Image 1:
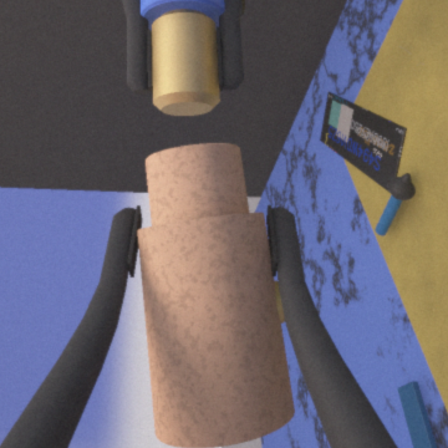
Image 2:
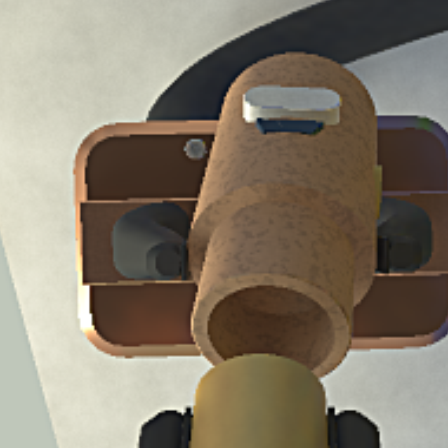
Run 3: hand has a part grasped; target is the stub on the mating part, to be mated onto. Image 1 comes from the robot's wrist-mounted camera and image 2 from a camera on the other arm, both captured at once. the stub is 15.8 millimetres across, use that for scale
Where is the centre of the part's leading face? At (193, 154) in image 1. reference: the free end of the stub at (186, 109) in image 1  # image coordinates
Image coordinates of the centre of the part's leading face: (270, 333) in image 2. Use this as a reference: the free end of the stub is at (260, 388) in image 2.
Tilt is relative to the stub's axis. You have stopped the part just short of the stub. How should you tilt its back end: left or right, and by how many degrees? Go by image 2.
Left, 4.8°
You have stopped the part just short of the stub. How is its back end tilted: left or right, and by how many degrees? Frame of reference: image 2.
Right, 4.8°
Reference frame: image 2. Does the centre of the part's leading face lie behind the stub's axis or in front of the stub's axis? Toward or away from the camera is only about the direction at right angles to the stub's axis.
behind
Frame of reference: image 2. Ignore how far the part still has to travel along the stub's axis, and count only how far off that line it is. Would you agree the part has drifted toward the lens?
No
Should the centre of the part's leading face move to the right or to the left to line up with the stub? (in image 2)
left
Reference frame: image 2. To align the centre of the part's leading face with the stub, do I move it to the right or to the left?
left
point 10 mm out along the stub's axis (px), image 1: (188, 150)
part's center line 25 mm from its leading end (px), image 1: (207, 269)
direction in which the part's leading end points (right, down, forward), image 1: [-0.14, -0.95, 0.27]
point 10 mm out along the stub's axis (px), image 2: (262, 330)
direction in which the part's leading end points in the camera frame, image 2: [-0.08, 0.62, -0.78]
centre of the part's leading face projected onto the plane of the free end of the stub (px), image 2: (270, 397)
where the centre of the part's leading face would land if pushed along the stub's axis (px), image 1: (191, 107)
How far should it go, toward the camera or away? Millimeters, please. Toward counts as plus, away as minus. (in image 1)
-1.7 mm
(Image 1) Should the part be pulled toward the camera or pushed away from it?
pushed
